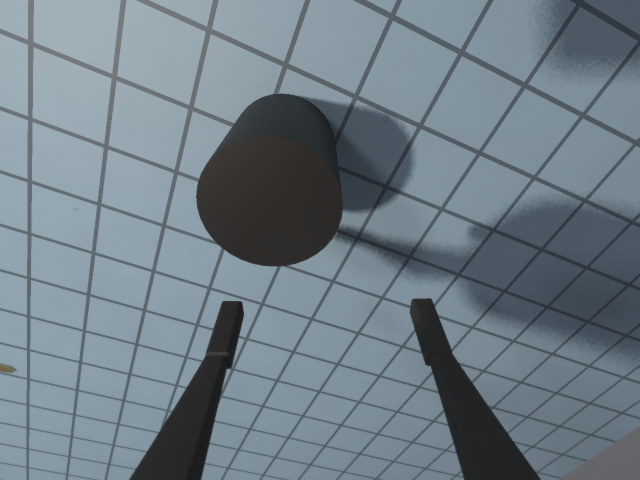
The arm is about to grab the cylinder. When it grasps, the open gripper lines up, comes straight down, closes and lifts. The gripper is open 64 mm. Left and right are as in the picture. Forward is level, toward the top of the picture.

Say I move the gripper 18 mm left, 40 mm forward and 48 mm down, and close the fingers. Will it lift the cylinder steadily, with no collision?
Yes.

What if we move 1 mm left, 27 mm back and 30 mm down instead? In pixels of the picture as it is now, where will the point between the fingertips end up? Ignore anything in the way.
(322, 306)

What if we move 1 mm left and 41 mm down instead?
(321, 247)
